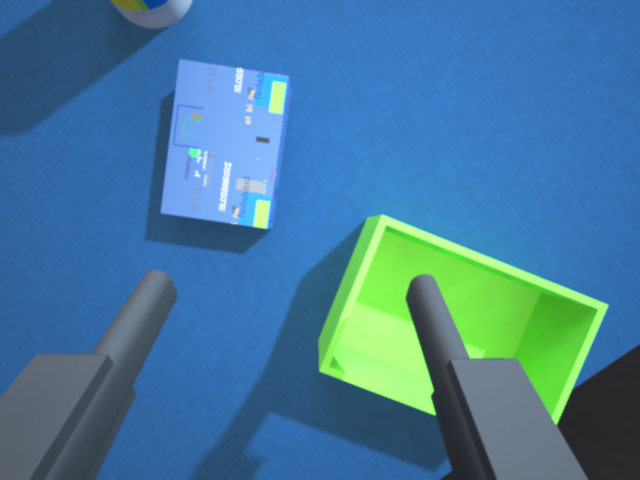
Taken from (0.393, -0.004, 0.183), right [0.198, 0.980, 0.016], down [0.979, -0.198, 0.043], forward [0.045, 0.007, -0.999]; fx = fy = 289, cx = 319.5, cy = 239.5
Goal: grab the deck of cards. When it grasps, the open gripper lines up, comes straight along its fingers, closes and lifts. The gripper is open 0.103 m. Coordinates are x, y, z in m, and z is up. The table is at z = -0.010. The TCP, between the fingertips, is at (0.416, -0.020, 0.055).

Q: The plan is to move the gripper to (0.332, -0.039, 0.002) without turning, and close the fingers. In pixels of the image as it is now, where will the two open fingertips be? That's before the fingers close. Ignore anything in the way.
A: (155, 139) and (323, 143)

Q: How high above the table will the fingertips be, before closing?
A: 0.012 m

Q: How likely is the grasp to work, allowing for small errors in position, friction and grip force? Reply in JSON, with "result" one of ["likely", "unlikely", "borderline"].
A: {"result": "likely"}

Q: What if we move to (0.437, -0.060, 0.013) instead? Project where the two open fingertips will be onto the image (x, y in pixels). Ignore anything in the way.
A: (150, 318) and (325, 320)

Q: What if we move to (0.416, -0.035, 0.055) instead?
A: (140, 291) and (372, 294)

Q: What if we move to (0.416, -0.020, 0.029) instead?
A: (199, 274) and (391, 277)

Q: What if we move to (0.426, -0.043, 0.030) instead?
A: (158, 301) and (352, 304)

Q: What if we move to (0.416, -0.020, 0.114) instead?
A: (55, 329) and (482, 334)

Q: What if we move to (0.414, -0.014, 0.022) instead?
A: (213, 266) and (396, 269)

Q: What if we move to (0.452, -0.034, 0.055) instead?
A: (161, 367) and (391, 370)

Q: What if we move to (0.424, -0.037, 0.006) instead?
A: (189, 286) and (357, 288)
